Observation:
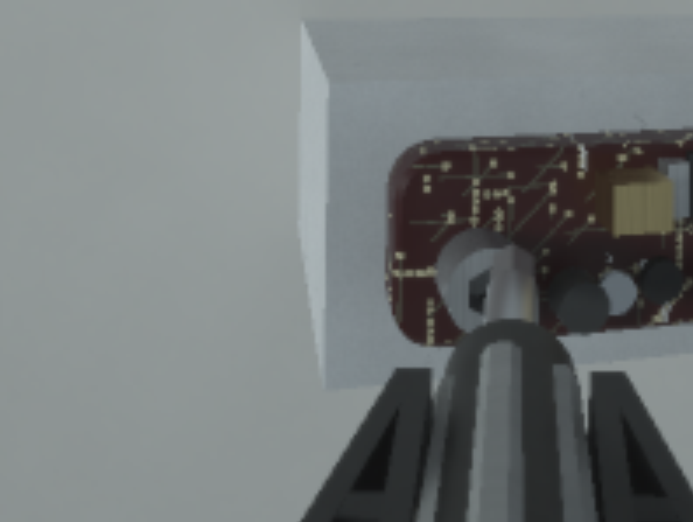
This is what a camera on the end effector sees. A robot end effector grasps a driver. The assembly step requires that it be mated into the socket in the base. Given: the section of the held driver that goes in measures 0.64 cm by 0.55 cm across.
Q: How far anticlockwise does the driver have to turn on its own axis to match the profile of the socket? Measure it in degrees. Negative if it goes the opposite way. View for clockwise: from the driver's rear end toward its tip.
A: 0
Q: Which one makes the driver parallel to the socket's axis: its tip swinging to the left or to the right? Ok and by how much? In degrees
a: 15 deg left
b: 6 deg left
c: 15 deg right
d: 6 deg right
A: a
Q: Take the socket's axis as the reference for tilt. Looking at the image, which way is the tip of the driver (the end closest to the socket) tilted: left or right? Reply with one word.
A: right
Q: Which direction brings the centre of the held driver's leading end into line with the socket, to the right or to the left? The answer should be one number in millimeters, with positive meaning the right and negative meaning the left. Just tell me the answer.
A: -2.8
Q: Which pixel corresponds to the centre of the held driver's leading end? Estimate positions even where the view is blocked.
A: x=512, y=266
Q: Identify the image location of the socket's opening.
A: x=490, y=292
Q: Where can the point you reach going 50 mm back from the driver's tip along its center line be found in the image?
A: x=508, y=476
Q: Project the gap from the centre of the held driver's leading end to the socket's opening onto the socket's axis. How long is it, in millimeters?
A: 0.8 mm
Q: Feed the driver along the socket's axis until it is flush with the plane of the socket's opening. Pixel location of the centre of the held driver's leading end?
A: x=511, y=264
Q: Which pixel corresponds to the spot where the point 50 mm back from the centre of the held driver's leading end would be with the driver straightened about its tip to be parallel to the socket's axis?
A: x=658, y=471
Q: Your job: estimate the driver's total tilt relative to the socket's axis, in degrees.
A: 15 deg
